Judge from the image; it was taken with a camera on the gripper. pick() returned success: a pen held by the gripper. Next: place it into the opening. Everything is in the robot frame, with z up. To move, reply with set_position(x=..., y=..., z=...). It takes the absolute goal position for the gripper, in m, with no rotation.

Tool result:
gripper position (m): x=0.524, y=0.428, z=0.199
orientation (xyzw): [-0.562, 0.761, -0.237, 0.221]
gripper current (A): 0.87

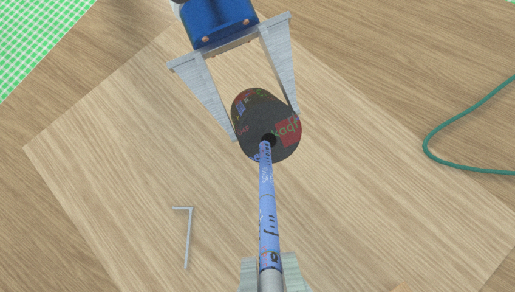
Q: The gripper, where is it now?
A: x=0.524, y=0.428, z=0.199
